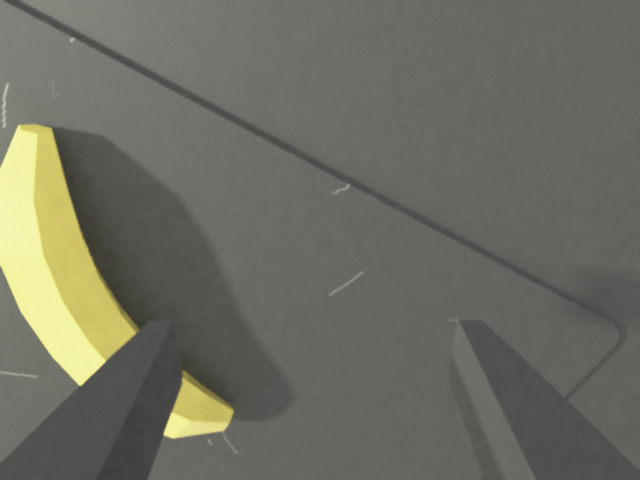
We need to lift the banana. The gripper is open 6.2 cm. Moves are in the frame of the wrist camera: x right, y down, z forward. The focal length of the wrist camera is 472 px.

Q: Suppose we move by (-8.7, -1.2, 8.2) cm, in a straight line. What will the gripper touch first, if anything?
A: The banana
